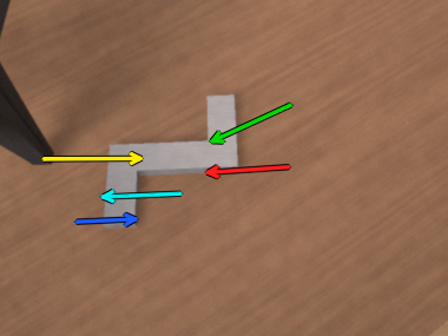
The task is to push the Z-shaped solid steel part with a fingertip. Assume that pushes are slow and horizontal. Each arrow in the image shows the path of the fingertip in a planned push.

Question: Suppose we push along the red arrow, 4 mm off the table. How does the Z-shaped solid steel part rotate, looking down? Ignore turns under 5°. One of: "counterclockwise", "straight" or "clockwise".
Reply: clockwise
